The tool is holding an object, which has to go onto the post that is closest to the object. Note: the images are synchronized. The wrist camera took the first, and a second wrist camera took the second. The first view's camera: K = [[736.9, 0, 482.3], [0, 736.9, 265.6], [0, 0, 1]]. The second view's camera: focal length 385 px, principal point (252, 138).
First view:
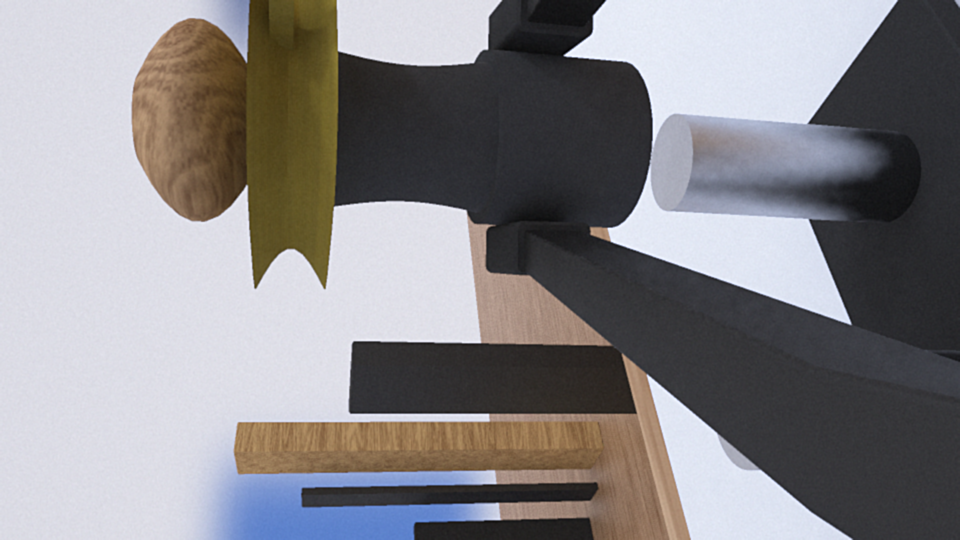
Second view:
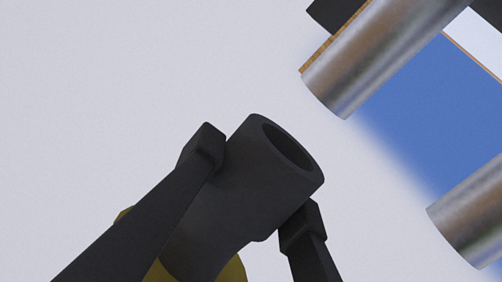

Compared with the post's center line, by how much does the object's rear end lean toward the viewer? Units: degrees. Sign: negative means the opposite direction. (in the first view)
4.1
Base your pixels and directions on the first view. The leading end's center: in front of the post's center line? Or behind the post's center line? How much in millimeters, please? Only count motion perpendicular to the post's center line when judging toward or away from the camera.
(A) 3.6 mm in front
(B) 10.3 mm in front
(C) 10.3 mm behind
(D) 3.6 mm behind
B
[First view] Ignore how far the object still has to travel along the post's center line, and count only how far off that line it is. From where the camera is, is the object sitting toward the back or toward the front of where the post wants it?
front
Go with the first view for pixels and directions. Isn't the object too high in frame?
Yes
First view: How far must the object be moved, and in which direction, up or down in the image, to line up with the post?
2.3 mm down
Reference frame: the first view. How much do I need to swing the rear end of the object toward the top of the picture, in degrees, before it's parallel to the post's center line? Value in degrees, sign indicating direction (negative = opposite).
0.8
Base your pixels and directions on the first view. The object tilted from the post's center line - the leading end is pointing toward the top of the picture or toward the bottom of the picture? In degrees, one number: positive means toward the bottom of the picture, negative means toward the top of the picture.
-0.8
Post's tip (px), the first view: (670, 162)
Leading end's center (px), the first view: (614, 146)
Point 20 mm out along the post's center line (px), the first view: (568, 155)
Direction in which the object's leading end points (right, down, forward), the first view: [0.97, 0.01, 0.25]
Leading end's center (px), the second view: (288, 146)
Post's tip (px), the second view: (323, 97)
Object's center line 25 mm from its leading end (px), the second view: (232, 206)
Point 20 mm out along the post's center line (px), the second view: (276, 143)
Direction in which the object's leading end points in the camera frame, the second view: [0.64, -0.71, -0.29]
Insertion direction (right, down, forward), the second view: [0.65, -0.67, -0.35]
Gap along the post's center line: 15.0 mm
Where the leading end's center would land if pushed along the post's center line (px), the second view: (326, 109)
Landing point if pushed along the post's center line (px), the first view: (696, 151)
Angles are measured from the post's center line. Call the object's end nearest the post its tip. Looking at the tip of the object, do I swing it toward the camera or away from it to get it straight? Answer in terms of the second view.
Toward
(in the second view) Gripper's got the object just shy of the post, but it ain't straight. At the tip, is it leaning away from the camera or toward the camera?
Away
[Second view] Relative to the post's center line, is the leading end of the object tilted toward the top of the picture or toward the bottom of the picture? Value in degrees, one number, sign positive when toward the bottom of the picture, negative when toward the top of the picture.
-2.7
